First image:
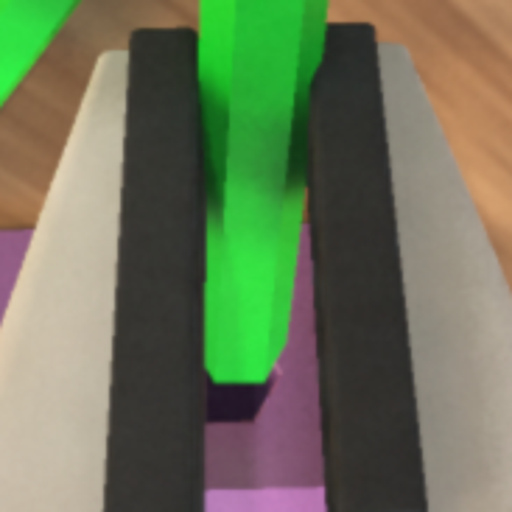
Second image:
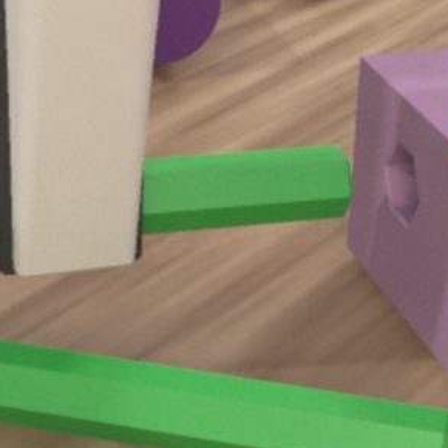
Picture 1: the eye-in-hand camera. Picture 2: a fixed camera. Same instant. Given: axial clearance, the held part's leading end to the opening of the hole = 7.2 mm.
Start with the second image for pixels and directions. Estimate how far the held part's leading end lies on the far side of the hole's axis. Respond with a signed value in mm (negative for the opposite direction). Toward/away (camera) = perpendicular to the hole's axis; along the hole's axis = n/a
1
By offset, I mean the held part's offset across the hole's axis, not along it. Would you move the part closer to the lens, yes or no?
Yes
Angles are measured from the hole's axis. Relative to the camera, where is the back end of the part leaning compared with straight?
Away from the camera
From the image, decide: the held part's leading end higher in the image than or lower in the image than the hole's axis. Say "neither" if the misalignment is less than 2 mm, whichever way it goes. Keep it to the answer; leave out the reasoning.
neither
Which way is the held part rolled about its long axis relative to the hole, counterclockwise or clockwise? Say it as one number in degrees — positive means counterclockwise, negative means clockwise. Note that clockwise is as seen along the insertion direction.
0
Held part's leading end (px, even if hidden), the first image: [238, 345]
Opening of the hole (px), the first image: [226, 374]
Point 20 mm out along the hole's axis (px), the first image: [219, 273]
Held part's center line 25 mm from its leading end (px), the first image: [249, 204]
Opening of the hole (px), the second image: [401, 183]
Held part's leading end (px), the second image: [343, 180]
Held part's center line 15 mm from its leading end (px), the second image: [227, 190]
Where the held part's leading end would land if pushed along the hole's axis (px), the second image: [397, 175]
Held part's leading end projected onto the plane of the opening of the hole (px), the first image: [240, 379]
